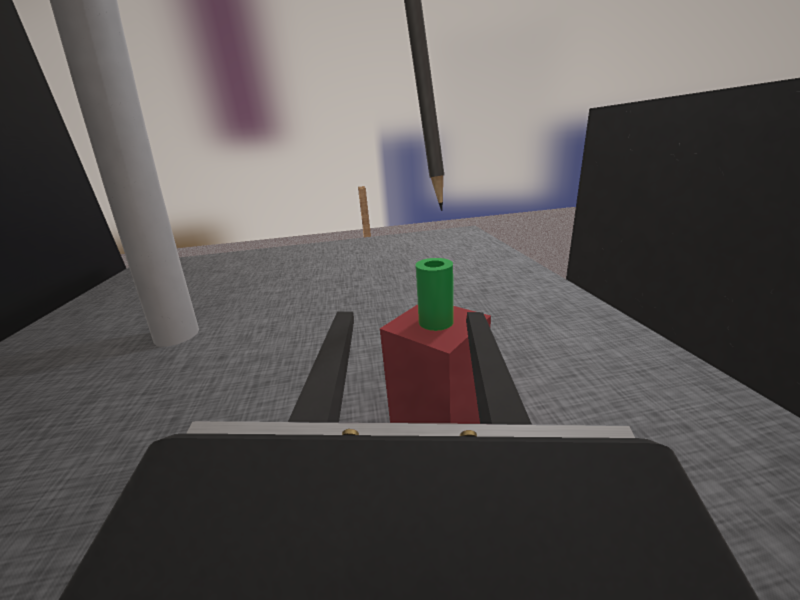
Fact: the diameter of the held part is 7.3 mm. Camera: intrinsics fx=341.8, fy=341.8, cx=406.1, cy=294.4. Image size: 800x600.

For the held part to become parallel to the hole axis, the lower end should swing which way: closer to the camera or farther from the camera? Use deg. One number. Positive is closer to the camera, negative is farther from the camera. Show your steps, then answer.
If it were straight, the held part would be seen about 79° from end-on
It's seen about 87° from end-on
Its top leans 87 - 79 = 8° farther from the camera, so its lower end points closer to the camera
=> -8
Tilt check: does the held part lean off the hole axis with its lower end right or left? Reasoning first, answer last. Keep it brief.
Lower end at (441,210)
50 mm back along its center line: (426,98)
If it were straight, that would be at (439,94)
The difference has a component of 13.2 px left
At about 2.27 px/mm, that's 13.2 / 2.27 = 5.8 mm
Its top leans asin(5.8 / 50) = 7° that way, so its lower end points right
=> right
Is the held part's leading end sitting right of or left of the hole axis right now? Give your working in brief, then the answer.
Lower end at (441,210), hole at (434,263)
Gap along the axis ≈ 27.0 mm
Pushed straight in, it lands at (442,262)
Its miss has a component of 8.7 px right
Scale that way ≈ 1.92 px/mm
Offset = 8.7 / 1.92 = 4.5 mm
=> right
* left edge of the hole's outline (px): (423,264)
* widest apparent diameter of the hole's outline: 21 px
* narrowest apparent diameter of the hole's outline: 7 px
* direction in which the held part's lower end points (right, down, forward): [0.17, 0.95, 0.27]
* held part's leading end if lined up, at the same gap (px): (432,211)
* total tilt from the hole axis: 10°
